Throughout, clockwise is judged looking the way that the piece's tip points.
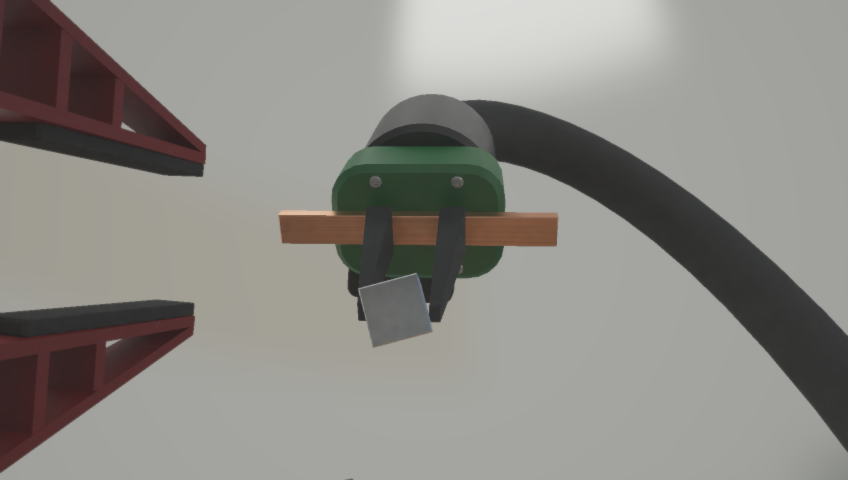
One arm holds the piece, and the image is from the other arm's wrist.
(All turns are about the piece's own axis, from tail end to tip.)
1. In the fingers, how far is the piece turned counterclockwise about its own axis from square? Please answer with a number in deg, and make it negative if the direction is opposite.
-16
